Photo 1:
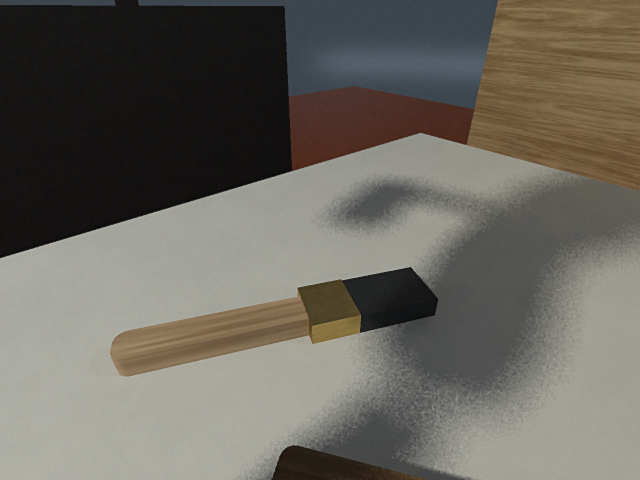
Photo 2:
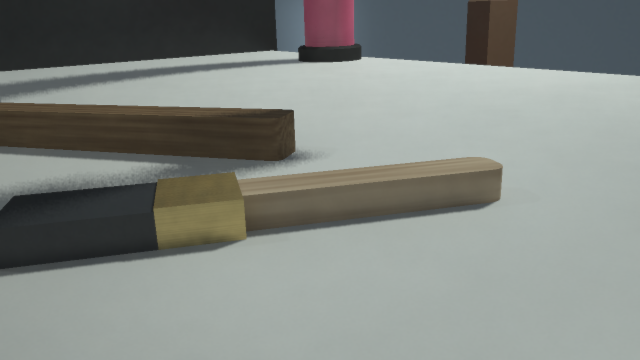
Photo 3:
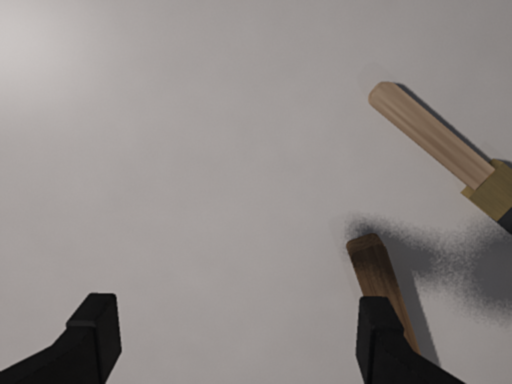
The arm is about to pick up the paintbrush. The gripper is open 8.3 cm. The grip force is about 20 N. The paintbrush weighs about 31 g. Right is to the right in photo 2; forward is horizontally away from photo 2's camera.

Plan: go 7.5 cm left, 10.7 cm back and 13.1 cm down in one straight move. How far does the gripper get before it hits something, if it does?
All the way
